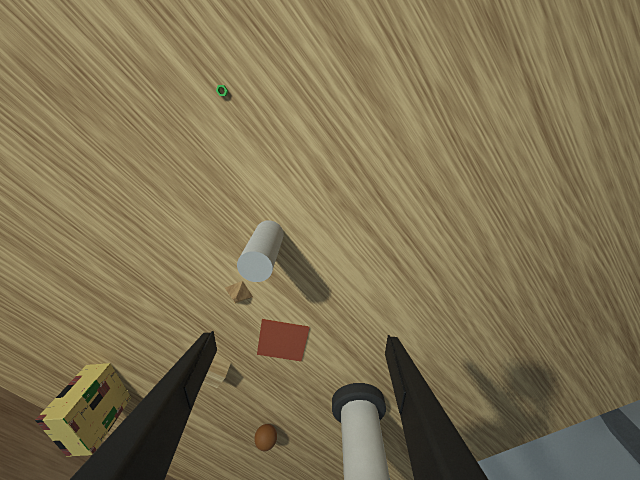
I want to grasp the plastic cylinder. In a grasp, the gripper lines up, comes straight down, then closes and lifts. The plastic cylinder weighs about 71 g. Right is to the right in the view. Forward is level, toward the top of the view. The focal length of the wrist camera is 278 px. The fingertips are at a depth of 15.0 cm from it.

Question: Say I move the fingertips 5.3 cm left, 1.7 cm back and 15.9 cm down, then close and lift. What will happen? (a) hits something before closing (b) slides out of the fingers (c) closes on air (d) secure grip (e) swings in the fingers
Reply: d

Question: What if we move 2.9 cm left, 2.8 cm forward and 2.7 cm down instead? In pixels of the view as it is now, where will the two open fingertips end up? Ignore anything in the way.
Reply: (175, 269) and (332, 273)

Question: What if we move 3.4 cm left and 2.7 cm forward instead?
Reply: (138, 299) and (322, 303)

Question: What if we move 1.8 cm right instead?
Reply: (249, 340) and (420, 344)

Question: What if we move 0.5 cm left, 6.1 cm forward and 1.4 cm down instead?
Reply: (196, 226) and (382, 230)

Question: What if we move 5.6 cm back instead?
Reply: (229, 407) and (377, 411)

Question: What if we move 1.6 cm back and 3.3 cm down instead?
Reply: (236, 321) and (373, 324)

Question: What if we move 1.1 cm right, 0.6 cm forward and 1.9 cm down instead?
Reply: (243, 308) and (399, 312)
